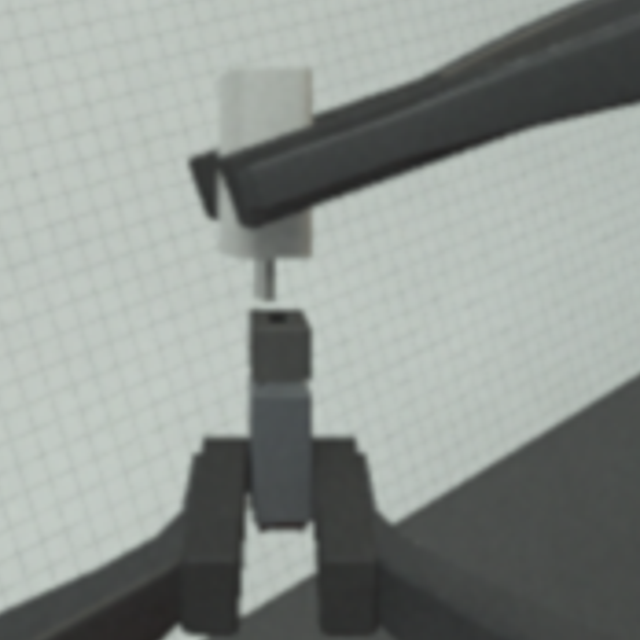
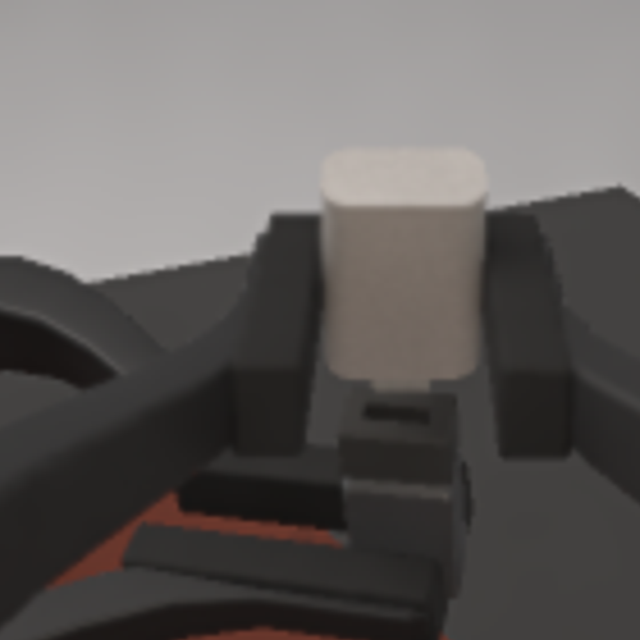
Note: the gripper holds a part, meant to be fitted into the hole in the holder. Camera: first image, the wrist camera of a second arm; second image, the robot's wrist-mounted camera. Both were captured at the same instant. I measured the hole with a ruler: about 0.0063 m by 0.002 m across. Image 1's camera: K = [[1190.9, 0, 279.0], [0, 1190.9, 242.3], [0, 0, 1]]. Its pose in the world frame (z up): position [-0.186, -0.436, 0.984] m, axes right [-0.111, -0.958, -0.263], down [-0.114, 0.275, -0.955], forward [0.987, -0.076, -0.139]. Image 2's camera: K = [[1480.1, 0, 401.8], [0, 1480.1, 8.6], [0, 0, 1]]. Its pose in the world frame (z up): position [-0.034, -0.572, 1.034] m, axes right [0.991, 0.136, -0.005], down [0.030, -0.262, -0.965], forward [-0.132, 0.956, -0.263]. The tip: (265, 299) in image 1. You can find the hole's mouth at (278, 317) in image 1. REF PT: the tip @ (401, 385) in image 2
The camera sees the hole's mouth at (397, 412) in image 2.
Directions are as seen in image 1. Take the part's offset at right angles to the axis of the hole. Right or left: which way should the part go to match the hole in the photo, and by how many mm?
Right, 2 mm
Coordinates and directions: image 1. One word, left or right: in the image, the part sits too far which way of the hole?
left
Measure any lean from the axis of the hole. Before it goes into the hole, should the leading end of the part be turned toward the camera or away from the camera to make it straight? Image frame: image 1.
away
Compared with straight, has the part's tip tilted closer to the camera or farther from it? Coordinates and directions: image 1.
Closer to the camera.
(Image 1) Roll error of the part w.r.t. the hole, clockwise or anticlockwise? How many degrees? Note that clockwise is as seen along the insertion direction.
Anticlockwise, 10.6 degrees
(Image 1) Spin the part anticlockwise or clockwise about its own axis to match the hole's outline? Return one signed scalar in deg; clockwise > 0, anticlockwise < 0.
+10.6
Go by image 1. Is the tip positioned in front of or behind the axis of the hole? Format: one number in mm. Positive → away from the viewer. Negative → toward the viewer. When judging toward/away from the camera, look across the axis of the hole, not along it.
0
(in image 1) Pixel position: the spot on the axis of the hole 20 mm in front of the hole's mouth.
(278, 141)
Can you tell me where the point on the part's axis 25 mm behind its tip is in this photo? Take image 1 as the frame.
(263, 78)
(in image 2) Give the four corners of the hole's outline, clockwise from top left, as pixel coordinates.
(367, 402), (430, 407), (427, 422), (363, 417)
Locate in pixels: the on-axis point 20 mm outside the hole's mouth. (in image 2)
(382, 252)
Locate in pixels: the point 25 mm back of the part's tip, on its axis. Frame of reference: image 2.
(403, 182)
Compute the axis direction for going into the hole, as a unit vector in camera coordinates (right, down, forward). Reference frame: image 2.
[0.06, 0.86, 0.50]
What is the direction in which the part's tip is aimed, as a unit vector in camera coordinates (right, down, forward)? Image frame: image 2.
[-0.01, 0.86, 0.51]
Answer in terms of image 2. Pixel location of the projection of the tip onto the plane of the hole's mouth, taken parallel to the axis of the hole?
(403, 400)
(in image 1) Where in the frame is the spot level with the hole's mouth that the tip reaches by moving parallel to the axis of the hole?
(265, 317)
